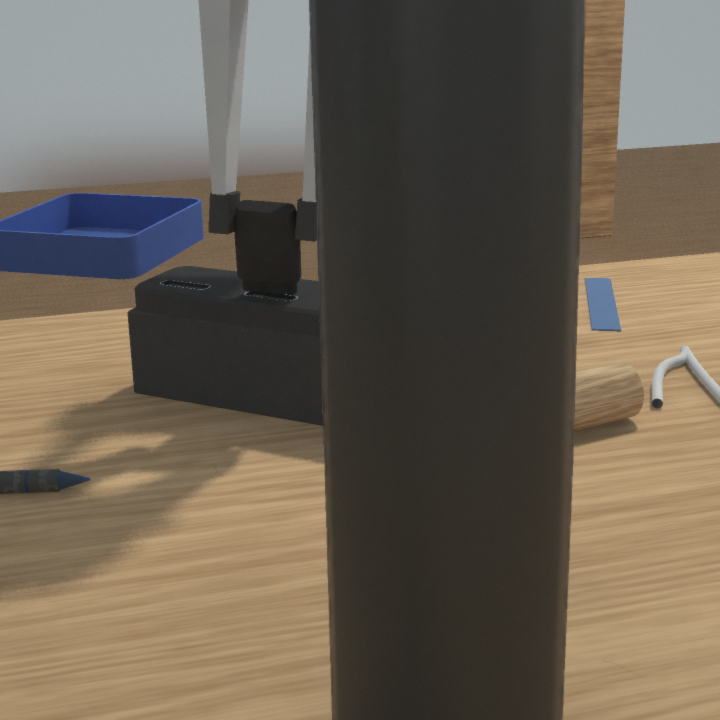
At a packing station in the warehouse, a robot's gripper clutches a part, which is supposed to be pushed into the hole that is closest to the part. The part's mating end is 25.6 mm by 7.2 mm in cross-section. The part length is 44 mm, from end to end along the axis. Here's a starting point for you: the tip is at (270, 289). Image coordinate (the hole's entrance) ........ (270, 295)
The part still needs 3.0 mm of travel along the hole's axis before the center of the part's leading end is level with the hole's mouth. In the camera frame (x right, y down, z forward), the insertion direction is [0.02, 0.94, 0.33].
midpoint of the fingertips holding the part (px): (266, 234)
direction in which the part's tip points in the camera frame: [0.00, 0.78, 0.62]
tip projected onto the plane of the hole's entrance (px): (270, 295)
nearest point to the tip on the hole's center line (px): (270, 289)
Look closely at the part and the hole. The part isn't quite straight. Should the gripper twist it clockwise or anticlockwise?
clockwise
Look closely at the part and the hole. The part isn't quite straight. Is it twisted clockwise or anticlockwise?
anticlockwise
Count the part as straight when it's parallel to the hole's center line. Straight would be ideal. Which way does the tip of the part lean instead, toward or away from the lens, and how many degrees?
Away from the lens, 19.0°
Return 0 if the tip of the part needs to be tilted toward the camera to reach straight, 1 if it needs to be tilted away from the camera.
0
